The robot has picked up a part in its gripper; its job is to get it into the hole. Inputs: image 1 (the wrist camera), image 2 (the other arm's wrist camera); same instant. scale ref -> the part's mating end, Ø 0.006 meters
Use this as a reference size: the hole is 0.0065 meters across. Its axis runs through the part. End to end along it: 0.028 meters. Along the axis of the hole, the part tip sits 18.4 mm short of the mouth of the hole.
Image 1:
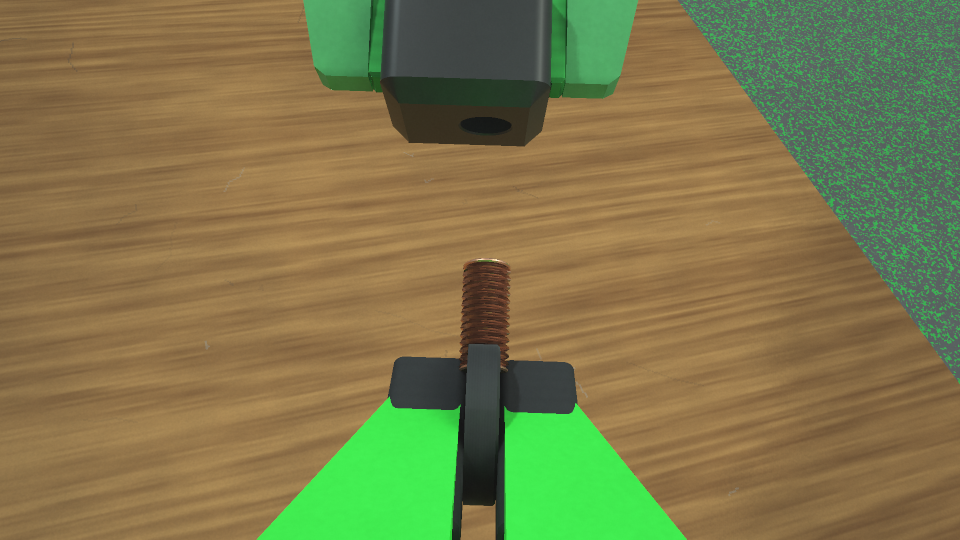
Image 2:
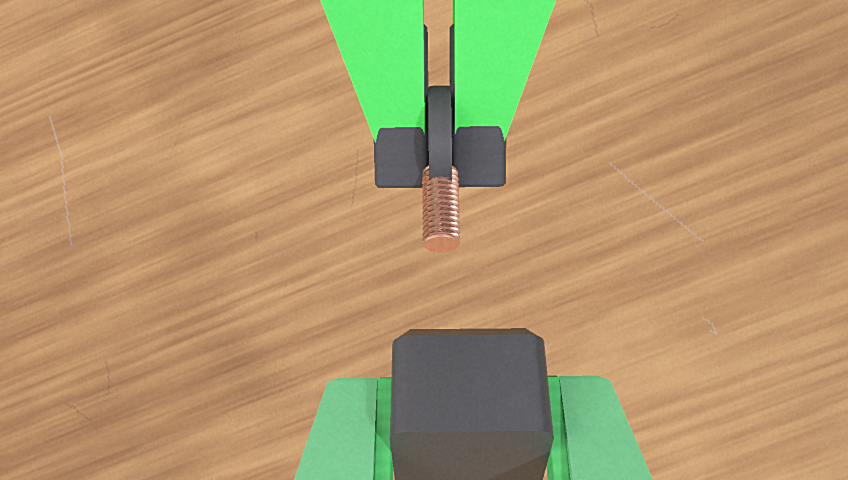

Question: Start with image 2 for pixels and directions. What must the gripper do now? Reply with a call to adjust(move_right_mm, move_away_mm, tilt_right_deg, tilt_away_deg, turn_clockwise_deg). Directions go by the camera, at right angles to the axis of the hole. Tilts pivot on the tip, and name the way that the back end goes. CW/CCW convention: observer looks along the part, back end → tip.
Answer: adjust(0.7, 1.6, 0, 9, 0)
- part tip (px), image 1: (487, 265)
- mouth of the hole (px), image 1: (485, 126)
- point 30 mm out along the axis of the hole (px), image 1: (477, 361)
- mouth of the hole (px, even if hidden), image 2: (448, 354)
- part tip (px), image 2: (441, 244)
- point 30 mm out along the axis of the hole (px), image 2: (445, 193)
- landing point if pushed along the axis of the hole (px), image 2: (443, 348)
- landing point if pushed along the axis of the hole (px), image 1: (491, 122)
